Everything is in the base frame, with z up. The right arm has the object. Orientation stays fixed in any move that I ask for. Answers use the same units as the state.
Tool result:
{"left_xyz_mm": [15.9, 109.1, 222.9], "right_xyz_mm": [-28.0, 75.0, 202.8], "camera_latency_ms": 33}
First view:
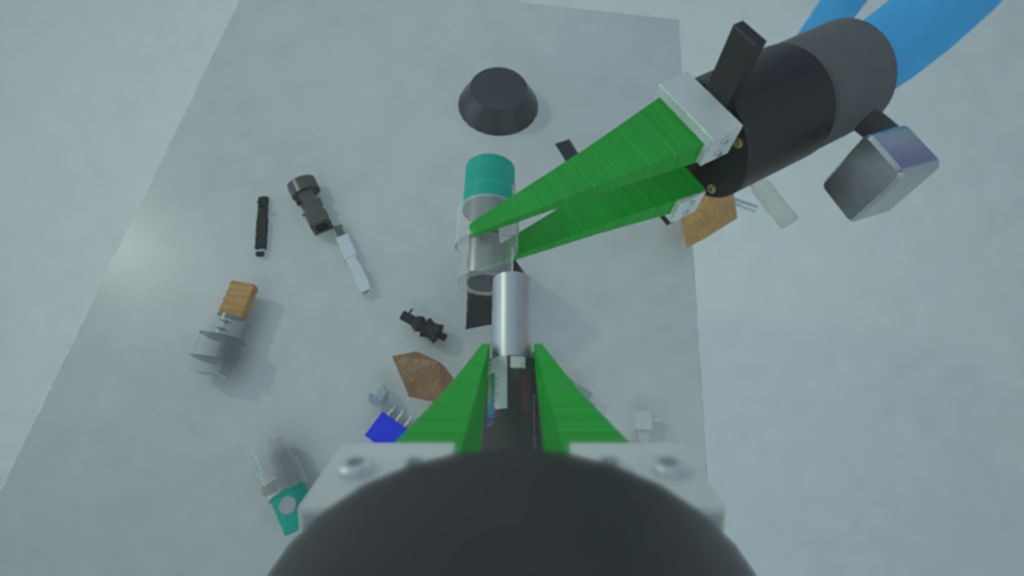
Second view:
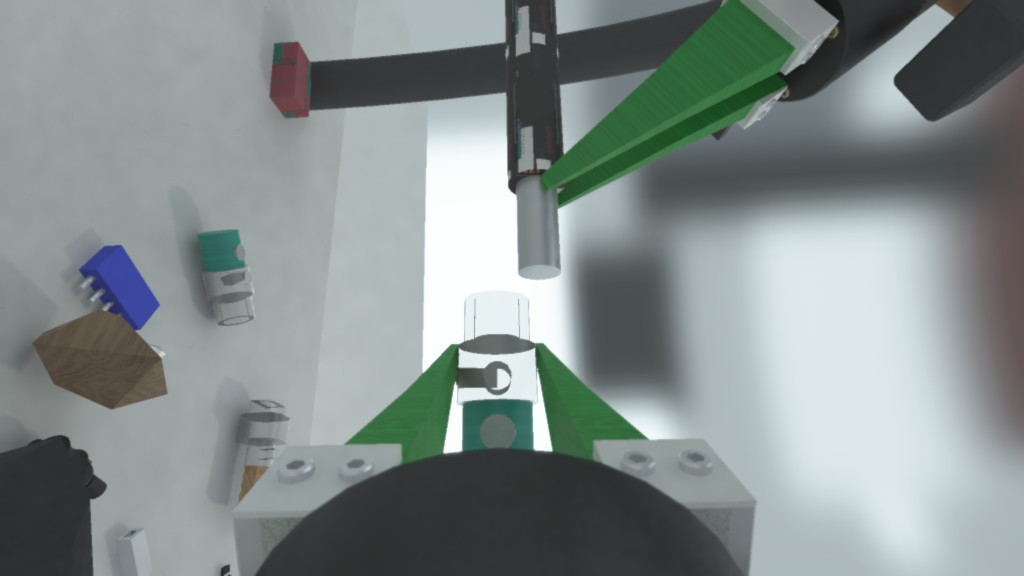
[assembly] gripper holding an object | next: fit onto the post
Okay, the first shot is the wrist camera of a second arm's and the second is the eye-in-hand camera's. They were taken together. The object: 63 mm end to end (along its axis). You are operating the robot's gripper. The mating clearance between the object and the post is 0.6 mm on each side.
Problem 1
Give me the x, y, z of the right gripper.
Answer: [-28.0, 75.0, 202.8]

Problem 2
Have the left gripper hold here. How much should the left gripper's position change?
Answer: [0.0, 0.0, 0.0]

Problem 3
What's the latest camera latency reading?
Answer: 33 ms
